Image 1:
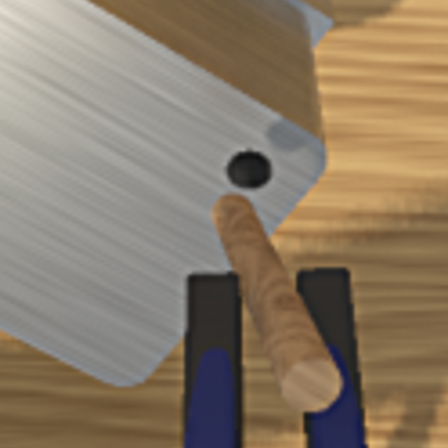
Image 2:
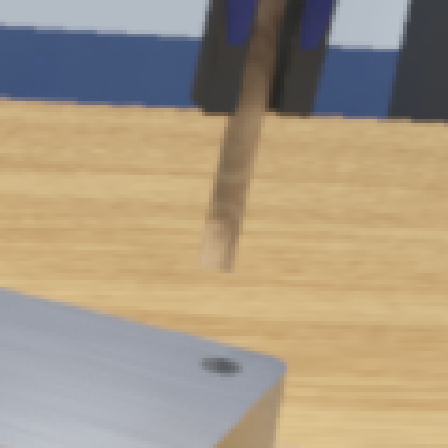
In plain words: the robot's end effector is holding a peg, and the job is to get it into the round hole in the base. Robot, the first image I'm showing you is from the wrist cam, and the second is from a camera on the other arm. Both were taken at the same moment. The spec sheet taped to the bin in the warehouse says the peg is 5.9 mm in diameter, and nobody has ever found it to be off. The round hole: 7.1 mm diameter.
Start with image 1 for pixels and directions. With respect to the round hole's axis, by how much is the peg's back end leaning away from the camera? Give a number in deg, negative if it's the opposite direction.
-16
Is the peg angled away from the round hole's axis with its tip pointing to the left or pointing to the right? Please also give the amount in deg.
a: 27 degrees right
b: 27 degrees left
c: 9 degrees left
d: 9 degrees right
c
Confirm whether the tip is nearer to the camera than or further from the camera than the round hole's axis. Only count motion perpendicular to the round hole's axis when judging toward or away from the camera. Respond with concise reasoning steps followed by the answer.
Image 1: tip at (232, 213), round hole at (249, 170)
Image 2: tip at (214, 269), round hole at (221, 366)
Let g be the gap along the axis, d the offset away from image 1's camera, and s the offset to the right in image 1
s ≈ -2.5 mm
In image 1 it looks 5.8 mm out along the axis: 0.54 g + 0.84 d + 0.01 s = 5.8
In image 2 it looks 15.5 mm out along the axis: 0.93 g - 0.35 d + 0.12 s = 15.5
Solving: g = 15.8 mm, d = -3.2 mm
=> nearer
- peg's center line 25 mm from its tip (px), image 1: (263, 280)
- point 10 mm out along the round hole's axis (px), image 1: (250, 208)
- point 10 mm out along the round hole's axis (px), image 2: (229, 309)
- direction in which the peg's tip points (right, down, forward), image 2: [-0.19, 0.98, 0.10]
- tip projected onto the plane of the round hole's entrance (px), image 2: (201, 358)
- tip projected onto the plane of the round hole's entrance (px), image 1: (232, 152)
